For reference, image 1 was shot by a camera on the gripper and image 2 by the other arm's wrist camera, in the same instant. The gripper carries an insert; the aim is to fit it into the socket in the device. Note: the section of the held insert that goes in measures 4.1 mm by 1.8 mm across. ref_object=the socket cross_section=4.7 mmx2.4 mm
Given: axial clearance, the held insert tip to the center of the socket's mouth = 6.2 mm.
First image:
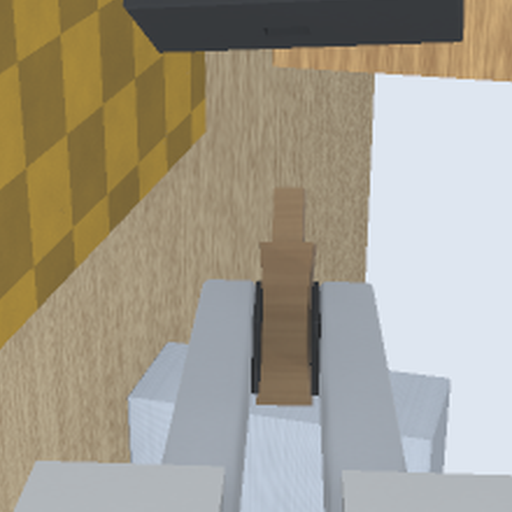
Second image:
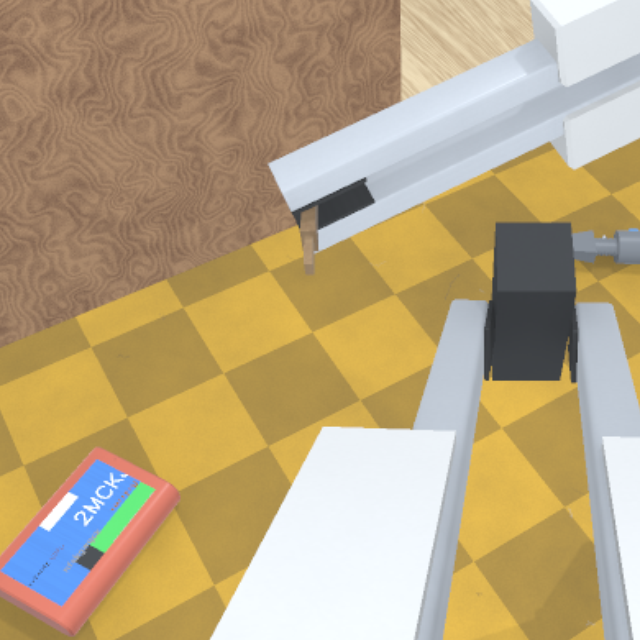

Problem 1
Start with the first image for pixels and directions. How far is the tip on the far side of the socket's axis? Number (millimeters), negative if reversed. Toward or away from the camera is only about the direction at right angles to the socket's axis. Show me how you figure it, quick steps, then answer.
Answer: The first image: tip at (289, 188), socket at (287, 31)
The second image: tip at (308, 269), socket at (520, 275)
Let g be the gap along the axis, d the offset away from the first image's camera, and s the offset to the right in the first image
s ≈ 1.0 mm
In the first image it looks 20.7 mm out along the axis: 0.94 g + 0.33 d = 20.7
In the second image it looks -45.1 mm across the axis (right is positive): -1.0 d - 0.09 s = -45.1
Solving: g = 6.2 mm, d = 45.0 mm
=> +45.0

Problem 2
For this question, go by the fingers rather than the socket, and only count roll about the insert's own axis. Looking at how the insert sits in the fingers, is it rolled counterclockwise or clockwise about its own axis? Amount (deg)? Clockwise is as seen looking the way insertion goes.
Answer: counterclockwise, 11°

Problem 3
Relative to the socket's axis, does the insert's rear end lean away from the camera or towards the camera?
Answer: away

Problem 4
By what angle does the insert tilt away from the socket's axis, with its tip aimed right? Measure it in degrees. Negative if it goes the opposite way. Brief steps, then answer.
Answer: Tip at (289, 188)
20 mm back along its center line: (286, 334)
If it were straight, that would be at (284, 333)
The difference has a component of 2.1 px right
At about 7.41 px/mm, that's 2.1 / 7.41 = 0.3 mm
Its rear end leans asin(0.3 / 20) = 1° that way, so its tip points left
=> -1
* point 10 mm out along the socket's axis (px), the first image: (283, 125)
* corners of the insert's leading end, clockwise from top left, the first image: (273, 187), (303, 186), (305, 188), (276, 189)
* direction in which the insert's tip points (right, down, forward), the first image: [0.03, -1.00, 0.03]
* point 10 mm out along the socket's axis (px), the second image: (518, 236)
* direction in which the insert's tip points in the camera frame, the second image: [0.07, 0.84, -0.54]
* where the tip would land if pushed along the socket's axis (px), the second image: (306, 293)
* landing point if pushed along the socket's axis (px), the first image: (291, 143)
